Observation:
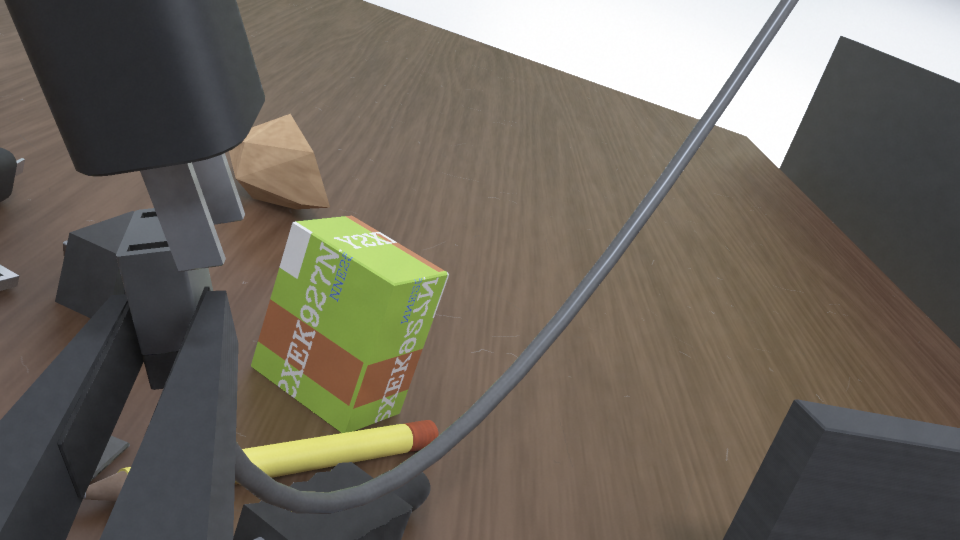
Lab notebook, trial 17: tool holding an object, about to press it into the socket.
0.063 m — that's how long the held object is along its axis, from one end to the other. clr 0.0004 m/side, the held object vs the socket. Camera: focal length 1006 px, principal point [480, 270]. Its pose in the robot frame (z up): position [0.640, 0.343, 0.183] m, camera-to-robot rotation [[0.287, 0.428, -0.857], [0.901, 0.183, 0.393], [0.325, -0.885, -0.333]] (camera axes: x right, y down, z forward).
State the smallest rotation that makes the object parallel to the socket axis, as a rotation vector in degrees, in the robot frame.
[-7, -2, -1]
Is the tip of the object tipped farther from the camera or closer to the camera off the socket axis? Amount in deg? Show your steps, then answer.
If it were straight, the object would be seen about 66° from end-on
It's seen about 64° from end-on
Its back end leans 66 - 64 = 2° closer to the camera, so its tip points farther from the camera
Answer: Farther, 2°
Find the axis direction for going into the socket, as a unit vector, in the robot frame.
[0.00, 0.40, -0.92]
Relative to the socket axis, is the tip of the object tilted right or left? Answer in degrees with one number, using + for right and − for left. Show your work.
Tip at [214, 243]
30 mm back along its center line: [140, 39]
If it were straight, that would be at [169, 32]
The difference has a component of 29.6 px left
At about 8.21 px/mm, that's 29.6 / 8.21 = 3.6 mm
Its back end leans asin(3.6 / 30) = 7° that way, so its tip points right
Answer: 7
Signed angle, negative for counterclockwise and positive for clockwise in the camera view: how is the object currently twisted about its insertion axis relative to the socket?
8°
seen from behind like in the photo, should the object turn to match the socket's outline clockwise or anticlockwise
anticlockwise
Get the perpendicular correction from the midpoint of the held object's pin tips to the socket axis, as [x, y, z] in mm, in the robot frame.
[-23.9, -8.1, -3.6]
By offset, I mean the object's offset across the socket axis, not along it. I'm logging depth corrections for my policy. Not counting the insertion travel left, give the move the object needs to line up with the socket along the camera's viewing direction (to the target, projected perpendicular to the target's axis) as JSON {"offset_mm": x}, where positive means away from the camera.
{"offset_mm": 24.3}
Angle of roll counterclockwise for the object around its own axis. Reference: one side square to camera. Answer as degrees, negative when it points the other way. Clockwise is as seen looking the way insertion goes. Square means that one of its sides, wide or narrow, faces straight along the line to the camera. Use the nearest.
-22
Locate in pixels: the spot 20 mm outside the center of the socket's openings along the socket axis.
[129, 110]
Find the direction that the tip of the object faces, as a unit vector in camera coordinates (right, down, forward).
[0.17, 0.84, 0.51]
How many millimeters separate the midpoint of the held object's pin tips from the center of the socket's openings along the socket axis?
6.3 mm
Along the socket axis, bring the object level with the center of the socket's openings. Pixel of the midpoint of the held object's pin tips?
[222, 283]
